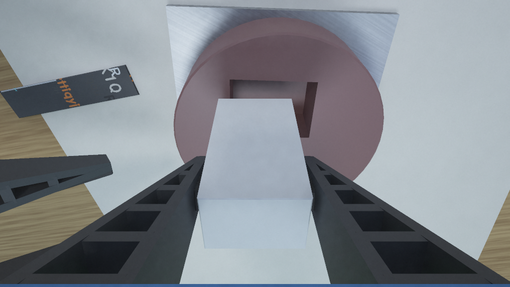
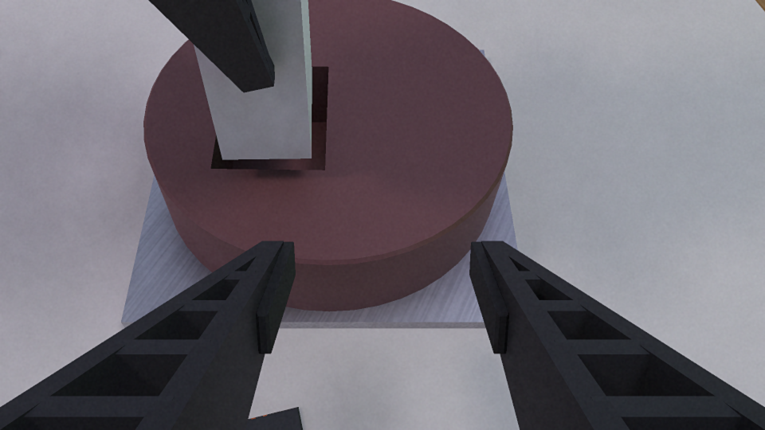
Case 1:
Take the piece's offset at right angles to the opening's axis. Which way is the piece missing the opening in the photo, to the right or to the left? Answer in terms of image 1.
It's missing it to the left.
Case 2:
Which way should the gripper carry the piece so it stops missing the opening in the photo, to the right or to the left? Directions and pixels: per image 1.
It should carry it to the right.
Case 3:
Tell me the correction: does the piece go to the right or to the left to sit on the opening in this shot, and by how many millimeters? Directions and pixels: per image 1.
To the right, 7 millimeters
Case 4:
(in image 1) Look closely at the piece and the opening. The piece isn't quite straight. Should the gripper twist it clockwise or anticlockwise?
clockwise
